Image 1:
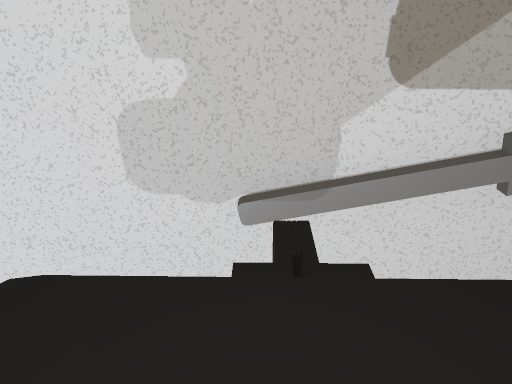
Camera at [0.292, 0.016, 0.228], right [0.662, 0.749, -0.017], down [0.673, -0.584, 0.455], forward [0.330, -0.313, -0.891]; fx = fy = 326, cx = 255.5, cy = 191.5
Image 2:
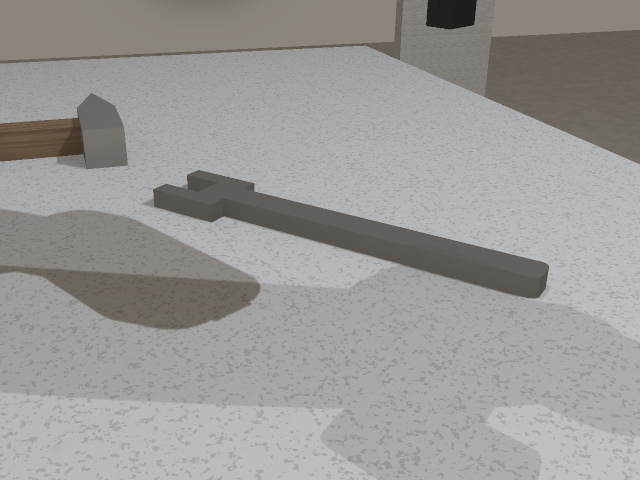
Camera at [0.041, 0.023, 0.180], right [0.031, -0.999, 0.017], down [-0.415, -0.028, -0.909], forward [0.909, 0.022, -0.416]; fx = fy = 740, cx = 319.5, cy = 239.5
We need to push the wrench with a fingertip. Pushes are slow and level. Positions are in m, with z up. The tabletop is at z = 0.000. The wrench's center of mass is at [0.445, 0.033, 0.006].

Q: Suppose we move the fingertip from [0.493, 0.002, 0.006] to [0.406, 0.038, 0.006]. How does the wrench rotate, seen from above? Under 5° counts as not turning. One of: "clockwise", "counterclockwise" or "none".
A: clockwise
